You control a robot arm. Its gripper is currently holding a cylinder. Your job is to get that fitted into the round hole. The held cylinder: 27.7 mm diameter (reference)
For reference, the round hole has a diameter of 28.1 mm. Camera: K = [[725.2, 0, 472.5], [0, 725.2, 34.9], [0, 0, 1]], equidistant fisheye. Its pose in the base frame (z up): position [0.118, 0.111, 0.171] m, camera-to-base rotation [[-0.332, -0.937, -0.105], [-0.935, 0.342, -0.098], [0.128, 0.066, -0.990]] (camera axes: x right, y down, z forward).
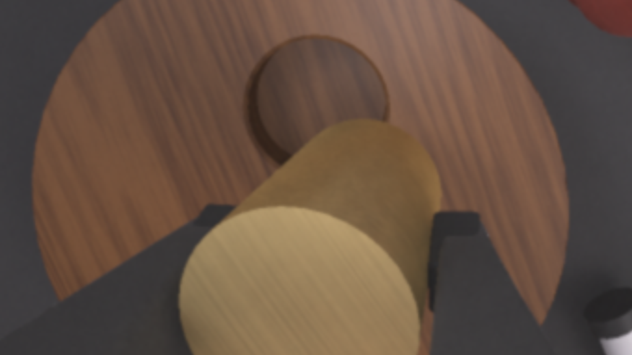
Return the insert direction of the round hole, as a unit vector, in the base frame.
[0.00, 0.00, -1.00]

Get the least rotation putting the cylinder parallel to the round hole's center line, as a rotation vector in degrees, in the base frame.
[7, -3, 0]

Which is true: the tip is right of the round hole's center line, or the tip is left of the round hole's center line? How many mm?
right, 10 mm

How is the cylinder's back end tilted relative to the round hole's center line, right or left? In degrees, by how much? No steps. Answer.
left, 7 degrees

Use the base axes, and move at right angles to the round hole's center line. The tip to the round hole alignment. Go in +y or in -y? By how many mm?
+y, 5 mm

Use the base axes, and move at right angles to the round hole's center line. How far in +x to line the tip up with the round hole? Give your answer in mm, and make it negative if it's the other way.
16

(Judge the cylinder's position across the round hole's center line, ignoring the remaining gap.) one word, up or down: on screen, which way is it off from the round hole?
down
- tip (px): [365, 193]
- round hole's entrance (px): [315, 109]
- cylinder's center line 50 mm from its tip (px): [305, 305]
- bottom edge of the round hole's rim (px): [318, 177]
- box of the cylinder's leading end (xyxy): [292, 119, 440, 262]
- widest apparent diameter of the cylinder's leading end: 151 px
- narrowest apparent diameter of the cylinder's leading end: 141 px
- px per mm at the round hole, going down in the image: 5.0
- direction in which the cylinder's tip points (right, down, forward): [0.00, -0.06, 1.00]
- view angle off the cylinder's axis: 18 degrees
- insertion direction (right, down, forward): [-0.13, -0.07, 0.99]
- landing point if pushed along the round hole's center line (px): [366, 173]
